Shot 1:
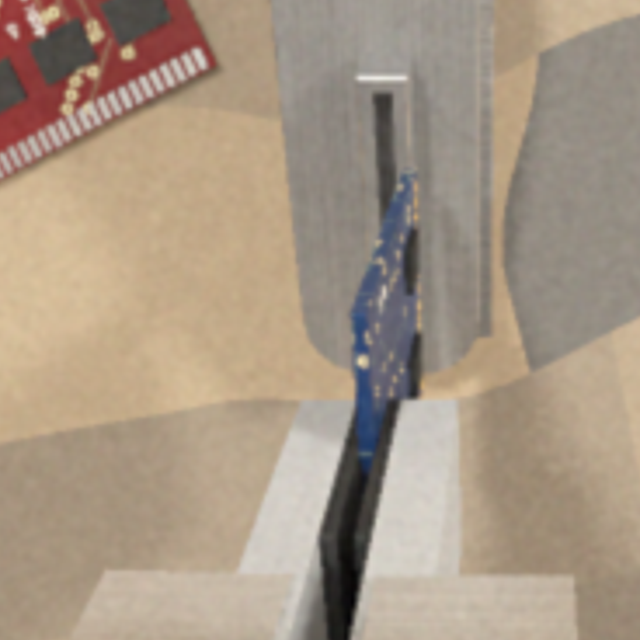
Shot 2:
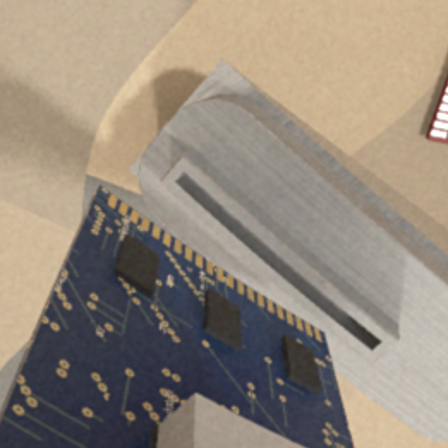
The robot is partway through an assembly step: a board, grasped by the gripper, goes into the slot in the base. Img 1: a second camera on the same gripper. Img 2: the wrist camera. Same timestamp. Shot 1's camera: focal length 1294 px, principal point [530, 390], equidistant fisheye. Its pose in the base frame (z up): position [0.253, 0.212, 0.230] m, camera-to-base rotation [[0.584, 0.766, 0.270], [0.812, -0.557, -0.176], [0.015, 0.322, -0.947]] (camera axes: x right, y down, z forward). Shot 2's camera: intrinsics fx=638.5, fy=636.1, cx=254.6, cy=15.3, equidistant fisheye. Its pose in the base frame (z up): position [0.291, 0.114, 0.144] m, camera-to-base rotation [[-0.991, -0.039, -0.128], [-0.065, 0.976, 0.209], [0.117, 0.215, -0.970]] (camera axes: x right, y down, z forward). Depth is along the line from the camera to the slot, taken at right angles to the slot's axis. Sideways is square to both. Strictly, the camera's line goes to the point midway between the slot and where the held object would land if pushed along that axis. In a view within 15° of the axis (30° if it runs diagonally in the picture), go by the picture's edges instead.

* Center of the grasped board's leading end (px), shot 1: [415, 327]
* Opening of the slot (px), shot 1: [389, 236]
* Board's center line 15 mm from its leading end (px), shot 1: [405, 370]
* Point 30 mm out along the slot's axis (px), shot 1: [370, 378]
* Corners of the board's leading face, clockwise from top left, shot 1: [403, 170], [416, 170], [426, 470], [415, 470]
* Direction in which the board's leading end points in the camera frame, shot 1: [0.00, -0.41, 0.91]
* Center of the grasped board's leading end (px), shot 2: [214, 269]
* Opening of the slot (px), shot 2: [279, 265]
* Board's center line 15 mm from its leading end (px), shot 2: [214, 324]
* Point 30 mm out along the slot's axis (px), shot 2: [243, 343]
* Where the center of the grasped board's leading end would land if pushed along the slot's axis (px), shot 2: [229, 249]
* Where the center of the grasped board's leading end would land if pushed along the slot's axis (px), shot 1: [419, 283]

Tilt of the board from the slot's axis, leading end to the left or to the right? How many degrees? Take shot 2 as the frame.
17 degrees left

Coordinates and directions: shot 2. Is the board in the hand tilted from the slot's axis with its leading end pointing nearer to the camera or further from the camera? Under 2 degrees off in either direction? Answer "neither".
Nearer

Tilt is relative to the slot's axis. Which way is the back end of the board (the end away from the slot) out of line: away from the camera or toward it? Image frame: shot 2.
Away from the camera

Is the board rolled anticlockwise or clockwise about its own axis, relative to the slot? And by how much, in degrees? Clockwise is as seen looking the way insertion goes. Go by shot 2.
1 degree anticlockwise

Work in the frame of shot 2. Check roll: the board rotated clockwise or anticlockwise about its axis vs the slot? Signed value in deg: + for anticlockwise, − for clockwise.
1

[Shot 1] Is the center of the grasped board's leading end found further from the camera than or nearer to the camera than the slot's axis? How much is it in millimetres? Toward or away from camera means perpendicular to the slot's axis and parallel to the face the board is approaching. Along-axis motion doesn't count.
7.5 mm further

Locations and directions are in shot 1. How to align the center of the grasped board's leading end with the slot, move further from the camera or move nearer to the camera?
Nearer
